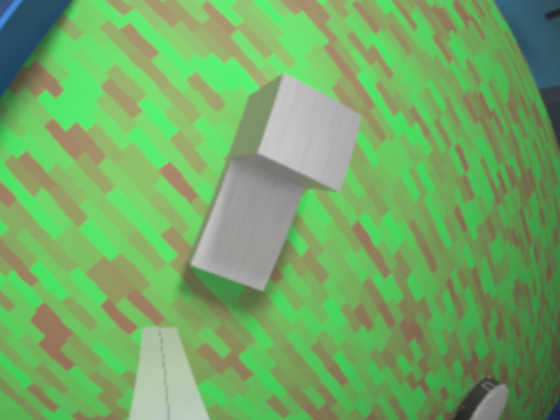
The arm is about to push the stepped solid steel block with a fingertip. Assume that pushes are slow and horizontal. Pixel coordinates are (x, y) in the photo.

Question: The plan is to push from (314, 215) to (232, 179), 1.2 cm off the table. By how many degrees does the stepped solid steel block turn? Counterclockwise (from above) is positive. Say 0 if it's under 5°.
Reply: -48

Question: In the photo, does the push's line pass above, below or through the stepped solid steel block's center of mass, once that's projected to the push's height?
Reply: Below it

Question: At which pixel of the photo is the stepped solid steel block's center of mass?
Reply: (278, 163)

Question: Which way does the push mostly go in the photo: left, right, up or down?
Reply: left
